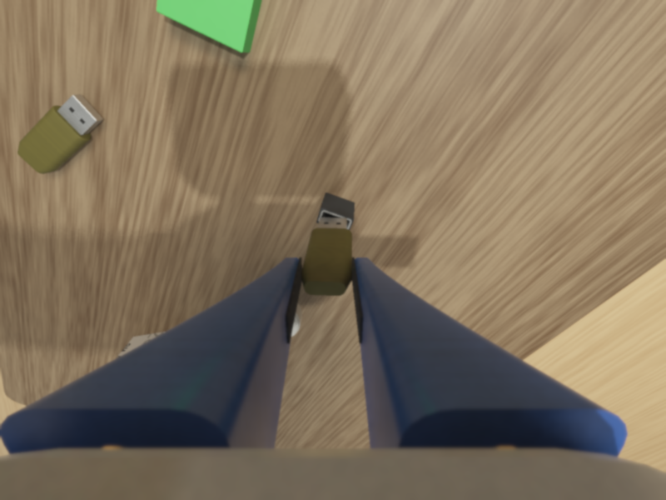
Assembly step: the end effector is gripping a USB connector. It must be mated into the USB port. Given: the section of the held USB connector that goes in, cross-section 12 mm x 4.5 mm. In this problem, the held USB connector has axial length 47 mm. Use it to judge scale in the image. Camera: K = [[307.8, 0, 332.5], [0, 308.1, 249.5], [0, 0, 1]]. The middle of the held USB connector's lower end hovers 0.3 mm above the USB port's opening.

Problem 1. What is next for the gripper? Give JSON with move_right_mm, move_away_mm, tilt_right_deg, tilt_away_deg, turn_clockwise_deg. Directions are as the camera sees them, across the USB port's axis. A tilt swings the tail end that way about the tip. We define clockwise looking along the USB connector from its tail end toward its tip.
{"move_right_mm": 0.7, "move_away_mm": -0.5, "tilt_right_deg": -1, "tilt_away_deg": 1, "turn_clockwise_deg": 19}

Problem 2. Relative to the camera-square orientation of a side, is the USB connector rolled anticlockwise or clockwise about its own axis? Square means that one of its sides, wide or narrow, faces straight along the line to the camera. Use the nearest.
Anticlockwise

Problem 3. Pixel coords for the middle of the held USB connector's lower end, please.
[333, 222]

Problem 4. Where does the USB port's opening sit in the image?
[335, 221]

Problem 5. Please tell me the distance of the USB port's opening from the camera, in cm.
13.7 cm

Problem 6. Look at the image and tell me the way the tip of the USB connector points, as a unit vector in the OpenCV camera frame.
[0.06, -0.52, 0.85]

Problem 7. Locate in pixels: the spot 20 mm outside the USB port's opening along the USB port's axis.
[331, 244]

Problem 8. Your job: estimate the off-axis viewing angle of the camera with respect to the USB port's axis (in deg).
27°

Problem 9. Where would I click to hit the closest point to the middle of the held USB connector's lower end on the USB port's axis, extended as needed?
[334, 221]

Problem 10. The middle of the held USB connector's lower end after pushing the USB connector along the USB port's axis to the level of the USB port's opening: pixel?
[333, 221]

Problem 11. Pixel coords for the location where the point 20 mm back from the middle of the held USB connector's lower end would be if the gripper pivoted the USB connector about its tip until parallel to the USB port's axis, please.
[329, 245]
